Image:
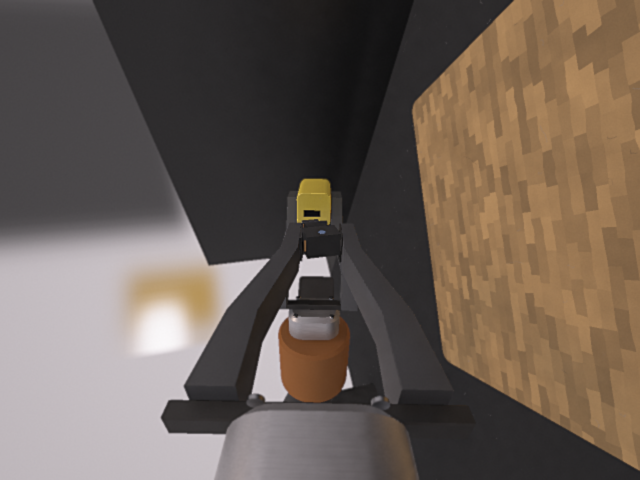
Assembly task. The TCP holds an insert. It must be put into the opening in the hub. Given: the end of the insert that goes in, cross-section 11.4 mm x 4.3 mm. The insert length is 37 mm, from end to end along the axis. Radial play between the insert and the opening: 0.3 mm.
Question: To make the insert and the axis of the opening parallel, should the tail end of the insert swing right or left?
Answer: Left
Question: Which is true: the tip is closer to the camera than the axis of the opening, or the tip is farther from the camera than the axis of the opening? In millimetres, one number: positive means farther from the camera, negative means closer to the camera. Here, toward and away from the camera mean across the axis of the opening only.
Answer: +1.6
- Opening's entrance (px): (311, 213)
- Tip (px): (309, 222)
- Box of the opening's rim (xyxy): [303, 210, 320, 216]
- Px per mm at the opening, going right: 1.4
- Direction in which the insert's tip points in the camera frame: [-0.26, -0.43, 0.87]
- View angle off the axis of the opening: 21°
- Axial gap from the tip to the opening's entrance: 12.9 mm
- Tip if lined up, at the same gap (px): (311, 220)
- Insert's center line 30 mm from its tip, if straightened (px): (307, 241)
